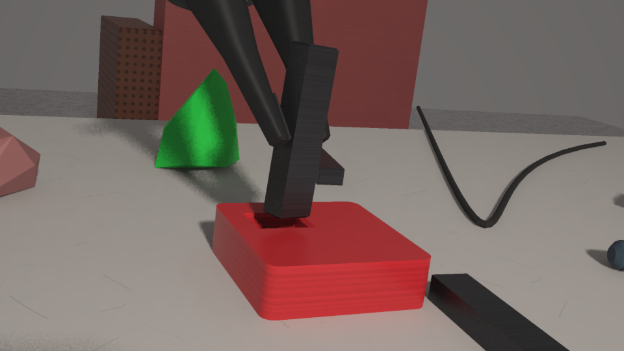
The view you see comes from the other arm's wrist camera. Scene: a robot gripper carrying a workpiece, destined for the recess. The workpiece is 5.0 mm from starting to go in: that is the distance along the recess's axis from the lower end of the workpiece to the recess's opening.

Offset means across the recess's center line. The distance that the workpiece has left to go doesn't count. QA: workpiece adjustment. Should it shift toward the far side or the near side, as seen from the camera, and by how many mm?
Far side, 7 mm

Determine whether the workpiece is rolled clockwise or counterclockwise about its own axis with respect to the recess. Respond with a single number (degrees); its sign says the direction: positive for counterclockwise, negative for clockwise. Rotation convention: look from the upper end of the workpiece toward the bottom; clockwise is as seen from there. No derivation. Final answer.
21

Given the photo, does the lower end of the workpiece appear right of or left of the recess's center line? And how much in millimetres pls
right, 3 mm

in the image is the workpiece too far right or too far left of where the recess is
too far right

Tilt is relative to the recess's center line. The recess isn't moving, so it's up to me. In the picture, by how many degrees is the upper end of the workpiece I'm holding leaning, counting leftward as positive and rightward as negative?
-3°

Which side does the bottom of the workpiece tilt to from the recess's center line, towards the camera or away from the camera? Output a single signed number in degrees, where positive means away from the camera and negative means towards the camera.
-4

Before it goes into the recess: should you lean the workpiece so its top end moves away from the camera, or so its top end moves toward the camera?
toward
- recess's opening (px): [279, 220]
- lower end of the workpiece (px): [286, 215]
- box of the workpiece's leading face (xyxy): [265, 211, 306, 219]
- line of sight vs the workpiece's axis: 76 degrees
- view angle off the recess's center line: 72 degrees
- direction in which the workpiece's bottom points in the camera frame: [-0.17, 0.97, 0.18]
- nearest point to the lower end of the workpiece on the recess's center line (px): [280, 209]
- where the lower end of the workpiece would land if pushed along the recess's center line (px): [285, 225]
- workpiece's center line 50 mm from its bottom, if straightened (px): [298, 105]
